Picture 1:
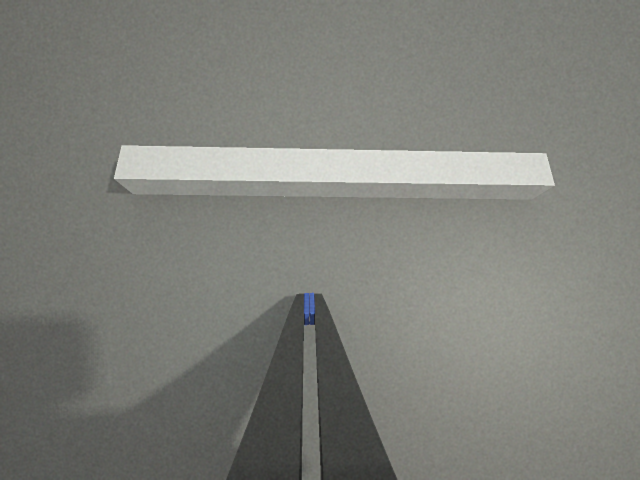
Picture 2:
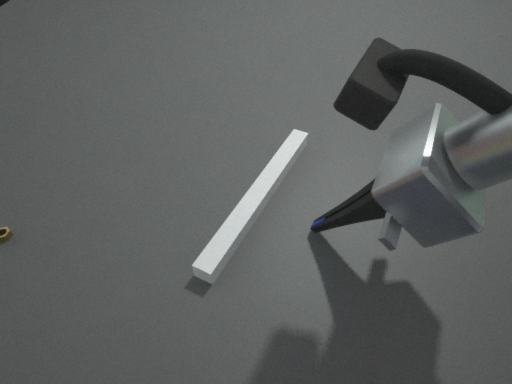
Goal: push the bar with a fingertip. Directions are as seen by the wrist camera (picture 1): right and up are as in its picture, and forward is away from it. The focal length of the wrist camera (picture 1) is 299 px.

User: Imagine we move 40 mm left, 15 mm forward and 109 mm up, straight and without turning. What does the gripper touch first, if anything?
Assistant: The bar

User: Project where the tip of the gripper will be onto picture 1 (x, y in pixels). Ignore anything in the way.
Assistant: [234, 87]

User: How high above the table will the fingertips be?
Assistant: 23 mm

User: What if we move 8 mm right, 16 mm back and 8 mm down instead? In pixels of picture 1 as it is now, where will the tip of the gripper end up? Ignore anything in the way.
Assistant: [326, 324]

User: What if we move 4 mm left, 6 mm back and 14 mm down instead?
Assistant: [299, 331]

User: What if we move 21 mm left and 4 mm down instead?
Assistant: [264, 306]
